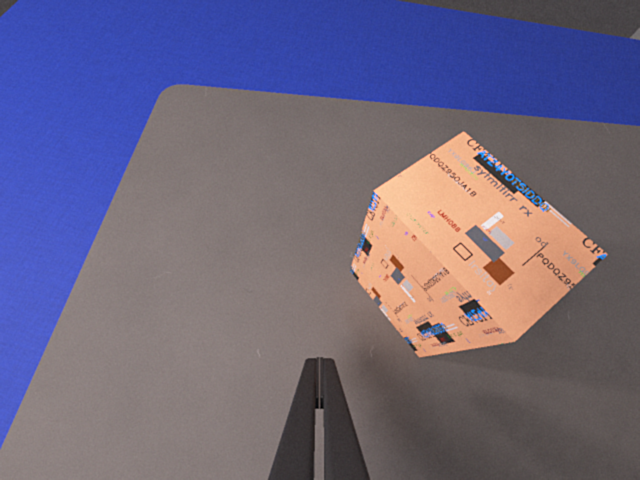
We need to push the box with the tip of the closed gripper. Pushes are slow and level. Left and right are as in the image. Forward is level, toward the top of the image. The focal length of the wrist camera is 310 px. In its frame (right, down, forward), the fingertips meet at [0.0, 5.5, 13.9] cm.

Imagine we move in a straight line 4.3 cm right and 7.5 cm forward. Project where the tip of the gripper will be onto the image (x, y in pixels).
[399, 214]

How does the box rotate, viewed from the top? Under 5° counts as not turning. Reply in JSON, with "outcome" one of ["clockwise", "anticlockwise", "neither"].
{"outcome": "clockwise"}

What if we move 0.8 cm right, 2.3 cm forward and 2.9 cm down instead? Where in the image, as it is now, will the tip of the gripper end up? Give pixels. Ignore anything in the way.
[333, 320]

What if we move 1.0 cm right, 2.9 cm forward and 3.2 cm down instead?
[337, 310]
